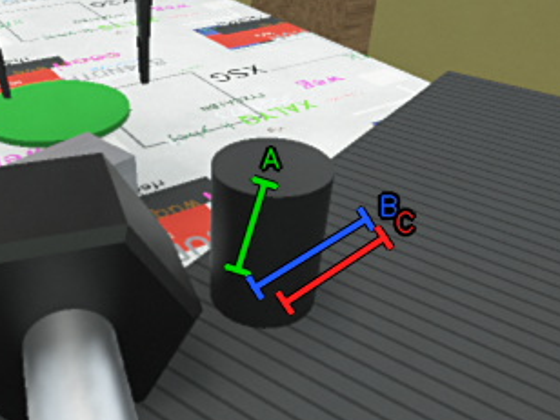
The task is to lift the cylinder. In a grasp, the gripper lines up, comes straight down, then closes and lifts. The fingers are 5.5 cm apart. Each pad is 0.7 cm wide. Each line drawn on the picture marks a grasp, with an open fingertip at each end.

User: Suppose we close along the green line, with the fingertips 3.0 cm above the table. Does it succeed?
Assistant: Yes
